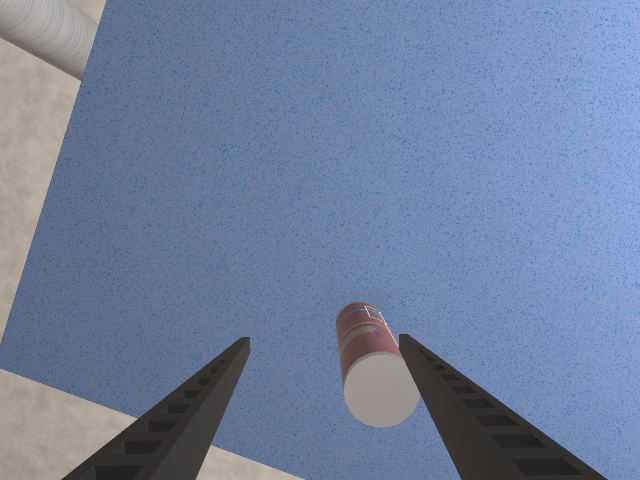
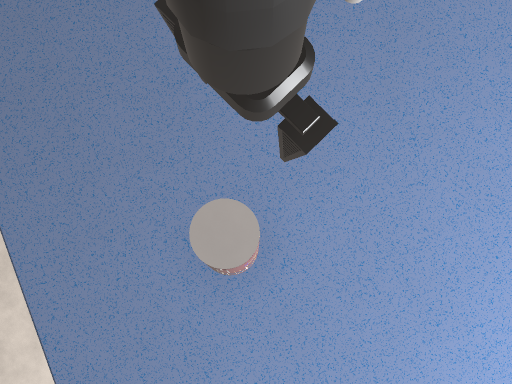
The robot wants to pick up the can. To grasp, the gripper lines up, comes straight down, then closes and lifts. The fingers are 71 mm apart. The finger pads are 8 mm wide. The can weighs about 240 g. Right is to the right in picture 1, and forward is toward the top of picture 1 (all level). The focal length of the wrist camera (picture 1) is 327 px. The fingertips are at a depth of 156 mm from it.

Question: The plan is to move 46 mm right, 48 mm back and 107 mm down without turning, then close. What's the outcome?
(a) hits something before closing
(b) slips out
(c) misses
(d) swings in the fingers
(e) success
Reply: e

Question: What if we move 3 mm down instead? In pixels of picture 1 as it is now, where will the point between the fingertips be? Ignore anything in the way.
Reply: [324, 340]

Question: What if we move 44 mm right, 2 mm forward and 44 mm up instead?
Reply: [454, 389]
